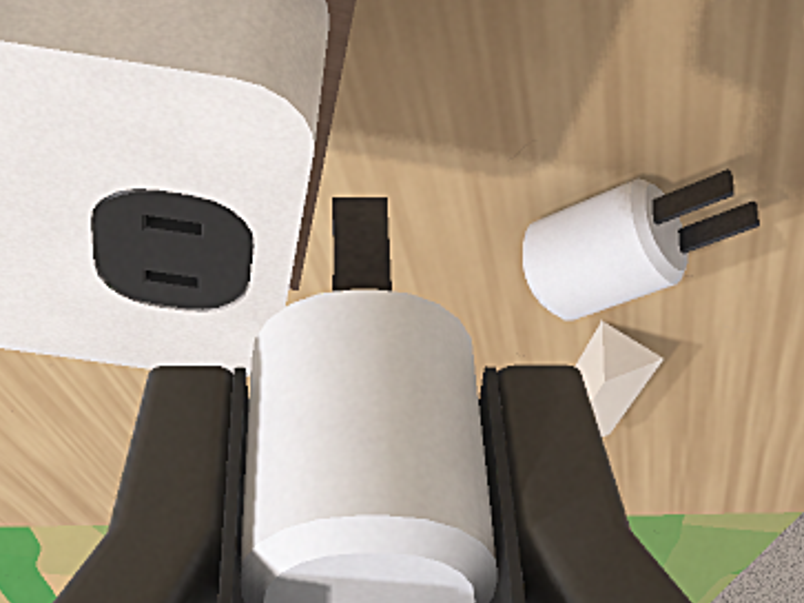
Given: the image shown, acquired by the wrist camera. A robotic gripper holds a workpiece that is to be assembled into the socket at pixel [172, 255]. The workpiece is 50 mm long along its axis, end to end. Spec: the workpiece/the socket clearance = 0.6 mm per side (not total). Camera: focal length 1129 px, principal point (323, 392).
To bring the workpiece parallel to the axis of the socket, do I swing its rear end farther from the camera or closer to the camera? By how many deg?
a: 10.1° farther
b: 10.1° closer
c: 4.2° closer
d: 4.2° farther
a
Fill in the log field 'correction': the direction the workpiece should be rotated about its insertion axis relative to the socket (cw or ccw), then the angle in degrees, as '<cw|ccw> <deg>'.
cw 8.1
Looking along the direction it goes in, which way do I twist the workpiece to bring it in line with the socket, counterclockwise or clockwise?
Twist it 8.1° clockwise.
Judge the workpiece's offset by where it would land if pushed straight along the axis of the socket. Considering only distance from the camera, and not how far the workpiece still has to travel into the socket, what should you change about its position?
Move it farther from the camera
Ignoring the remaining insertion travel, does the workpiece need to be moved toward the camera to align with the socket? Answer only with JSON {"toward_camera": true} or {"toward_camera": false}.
{"toward_camera": false}
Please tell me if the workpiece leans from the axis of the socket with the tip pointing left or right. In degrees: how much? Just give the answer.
3.6° left
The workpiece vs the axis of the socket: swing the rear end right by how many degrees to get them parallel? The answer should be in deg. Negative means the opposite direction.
-3.6
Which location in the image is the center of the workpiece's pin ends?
(358, 240)
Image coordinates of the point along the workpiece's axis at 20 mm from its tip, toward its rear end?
(362, 366)
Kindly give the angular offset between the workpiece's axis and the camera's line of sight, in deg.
43.2
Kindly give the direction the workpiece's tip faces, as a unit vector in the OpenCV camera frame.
[0.00, -0.78, 0.63]
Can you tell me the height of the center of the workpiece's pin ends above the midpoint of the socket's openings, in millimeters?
8.4
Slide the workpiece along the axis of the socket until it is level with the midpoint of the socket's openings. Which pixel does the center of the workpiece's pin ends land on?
(363, 185)
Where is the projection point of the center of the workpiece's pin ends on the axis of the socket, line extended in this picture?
(162, 305)
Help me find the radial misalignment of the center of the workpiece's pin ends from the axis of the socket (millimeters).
31.3
